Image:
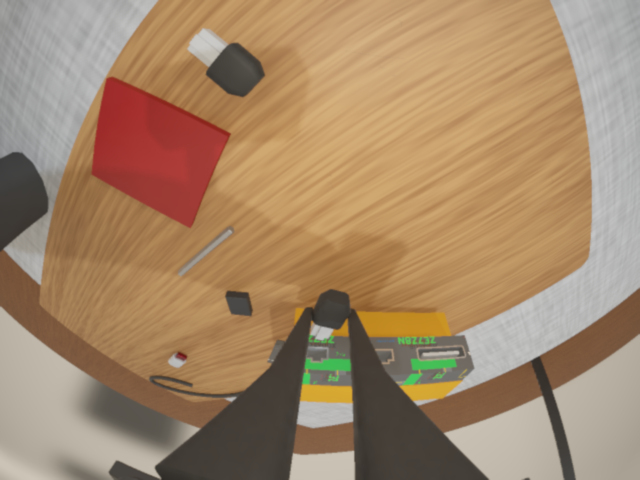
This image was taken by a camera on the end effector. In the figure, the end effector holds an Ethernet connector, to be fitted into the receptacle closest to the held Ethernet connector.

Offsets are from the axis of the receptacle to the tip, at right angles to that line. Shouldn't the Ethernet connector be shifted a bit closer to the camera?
Yes
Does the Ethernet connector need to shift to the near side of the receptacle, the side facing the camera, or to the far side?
near
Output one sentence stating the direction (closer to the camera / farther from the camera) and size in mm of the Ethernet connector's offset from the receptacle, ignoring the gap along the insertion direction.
The Ethernet connector is 13.4 mm farther from the camera.
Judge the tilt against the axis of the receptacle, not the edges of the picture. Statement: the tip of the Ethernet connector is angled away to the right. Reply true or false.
false
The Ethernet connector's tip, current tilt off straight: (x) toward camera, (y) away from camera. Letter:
x
